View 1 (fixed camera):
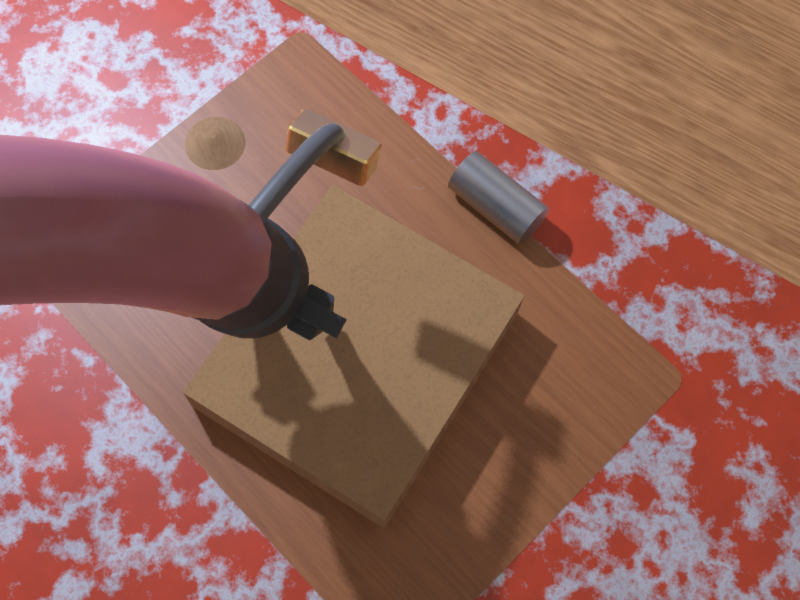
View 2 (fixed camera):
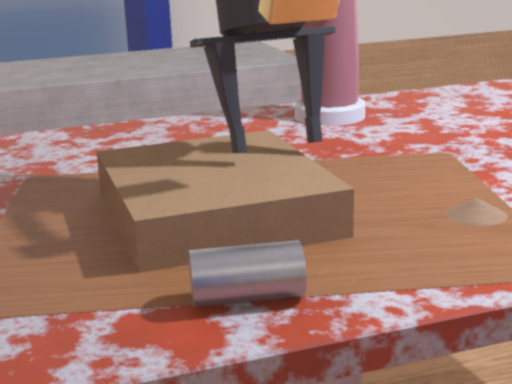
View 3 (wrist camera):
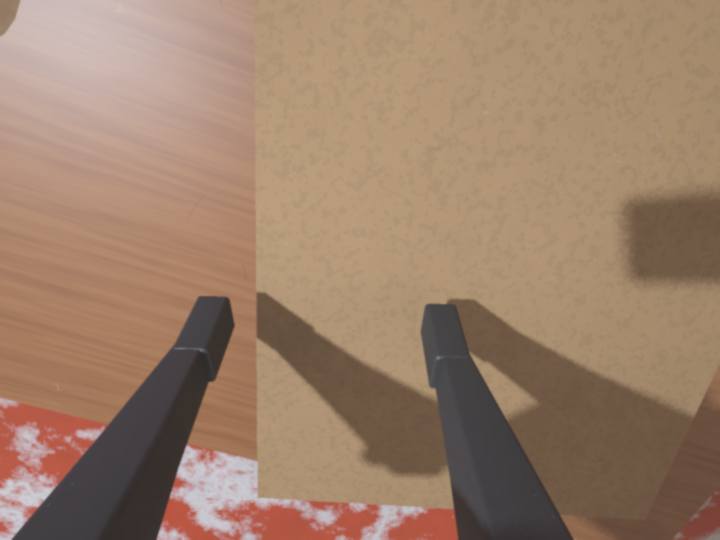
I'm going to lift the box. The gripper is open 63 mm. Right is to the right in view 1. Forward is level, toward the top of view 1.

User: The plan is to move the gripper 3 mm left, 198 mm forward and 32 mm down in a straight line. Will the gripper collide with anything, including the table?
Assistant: Yes
